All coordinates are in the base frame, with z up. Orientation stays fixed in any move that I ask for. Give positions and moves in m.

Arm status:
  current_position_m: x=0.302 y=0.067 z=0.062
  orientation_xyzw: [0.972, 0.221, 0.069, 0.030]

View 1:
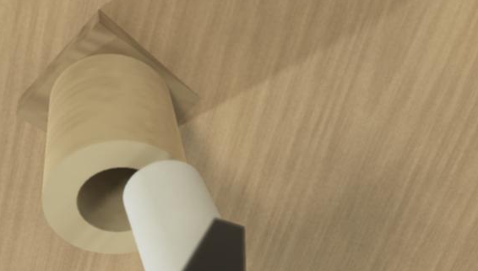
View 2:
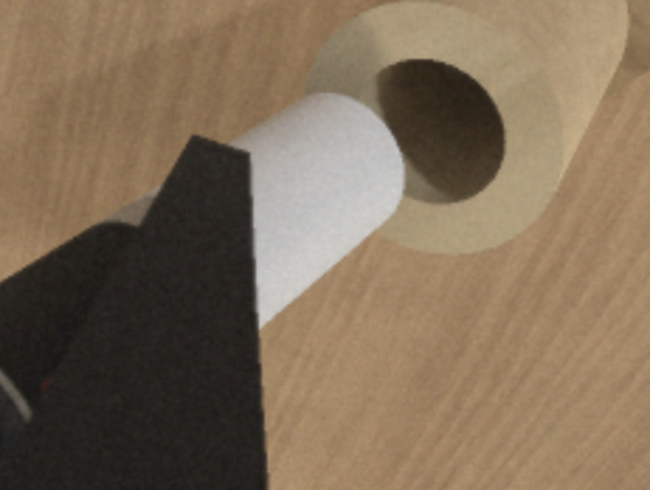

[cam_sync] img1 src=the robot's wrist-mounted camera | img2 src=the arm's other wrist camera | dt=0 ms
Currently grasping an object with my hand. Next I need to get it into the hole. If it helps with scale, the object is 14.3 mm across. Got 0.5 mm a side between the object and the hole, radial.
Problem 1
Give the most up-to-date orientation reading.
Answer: [0.972, 0.221, 0.069, 0.030]
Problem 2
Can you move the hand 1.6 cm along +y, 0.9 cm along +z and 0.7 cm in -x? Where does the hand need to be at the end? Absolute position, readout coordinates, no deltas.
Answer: x=0.295 y=0.083 z=0.071
